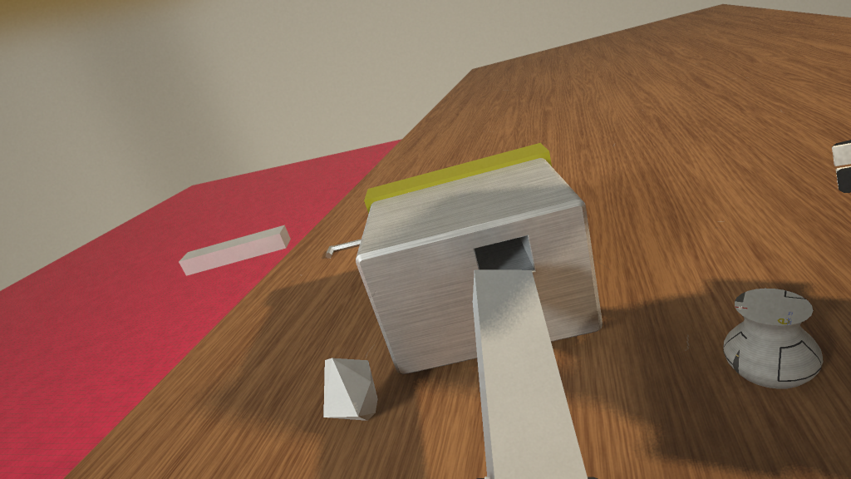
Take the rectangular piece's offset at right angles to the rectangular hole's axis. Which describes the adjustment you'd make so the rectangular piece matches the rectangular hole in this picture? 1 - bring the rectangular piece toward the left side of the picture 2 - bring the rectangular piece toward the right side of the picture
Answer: 2
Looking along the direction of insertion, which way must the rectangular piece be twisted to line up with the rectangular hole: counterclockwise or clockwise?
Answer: counterclockwise
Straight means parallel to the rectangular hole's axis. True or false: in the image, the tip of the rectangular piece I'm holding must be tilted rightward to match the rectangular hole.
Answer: False
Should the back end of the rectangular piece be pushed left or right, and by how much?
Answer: Right, 4.7°
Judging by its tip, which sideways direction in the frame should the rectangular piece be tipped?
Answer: Left
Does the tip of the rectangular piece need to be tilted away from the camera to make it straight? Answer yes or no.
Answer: yes
